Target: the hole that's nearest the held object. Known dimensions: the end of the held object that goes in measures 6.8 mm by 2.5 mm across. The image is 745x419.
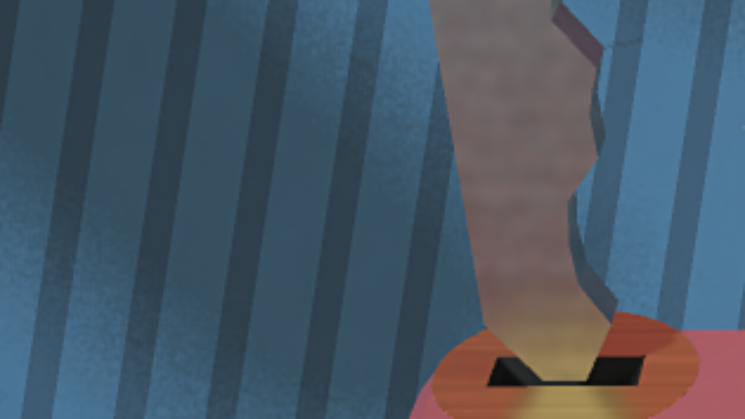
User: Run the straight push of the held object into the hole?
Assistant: Yes. It's lined up and straight, so push it straight in.
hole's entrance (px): [566, 371]
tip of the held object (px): [568, 368]
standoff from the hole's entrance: 0.02 cm
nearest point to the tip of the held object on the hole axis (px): [566, 369]
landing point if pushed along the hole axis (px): [569, 370]
